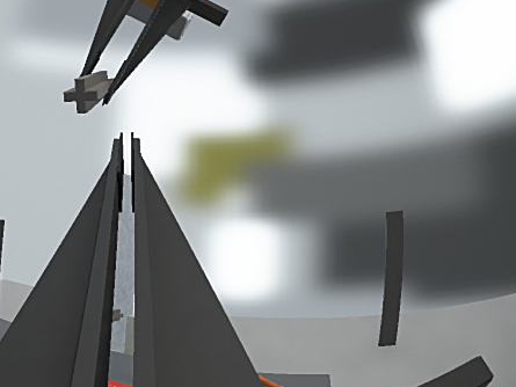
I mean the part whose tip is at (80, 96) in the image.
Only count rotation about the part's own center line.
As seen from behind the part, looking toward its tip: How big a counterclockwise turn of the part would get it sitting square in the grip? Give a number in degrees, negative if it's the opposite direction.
29
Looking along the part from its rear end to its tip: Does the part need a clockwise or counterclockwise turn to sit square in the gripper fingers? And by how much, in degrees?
counterclockwise, 29°
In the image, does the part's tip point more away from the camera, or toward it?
toward
